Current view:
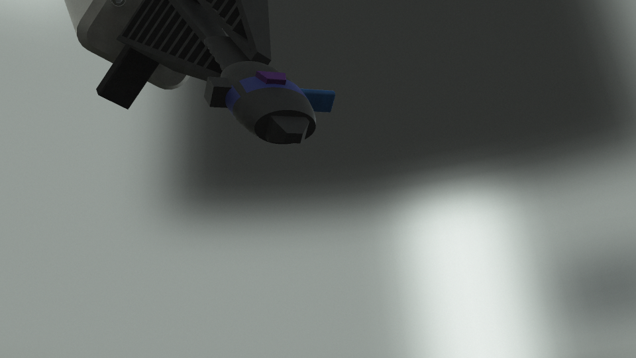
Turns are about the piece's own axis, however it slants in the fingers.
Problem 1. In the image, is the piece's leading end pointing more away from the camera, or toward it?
toward

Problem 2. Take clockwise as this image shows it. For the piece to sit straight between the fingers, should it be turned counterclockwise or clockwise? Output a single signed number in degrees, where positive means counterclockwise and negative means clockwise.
-24.9

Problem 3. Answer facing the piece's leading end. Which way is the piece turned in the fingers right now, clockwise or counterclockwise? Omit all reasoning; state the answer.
counterclockwise
